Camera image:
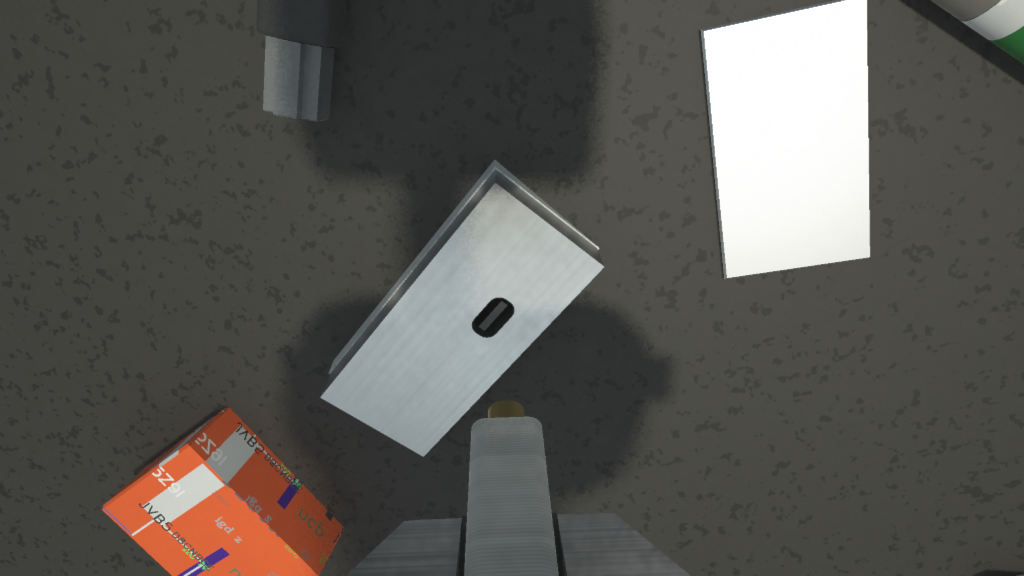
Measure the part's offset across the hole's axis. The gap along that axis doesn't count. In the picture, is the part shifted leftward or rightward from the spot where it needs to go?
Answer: It's shifted rightward.
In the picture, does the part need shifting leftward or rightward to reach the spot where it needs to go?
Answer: It needs shifting leftward.
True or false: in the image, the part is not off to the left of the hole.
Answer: True
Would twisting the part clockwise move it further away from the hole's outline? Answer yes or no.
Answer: No
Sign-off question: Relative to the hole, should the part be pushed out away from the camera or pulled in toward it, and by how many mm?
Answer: Out away from the camera, 2.9 mm
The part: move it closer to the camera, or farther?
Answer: Farther
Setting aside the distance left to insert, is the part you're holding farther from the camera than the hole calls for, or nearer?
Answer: Nearer
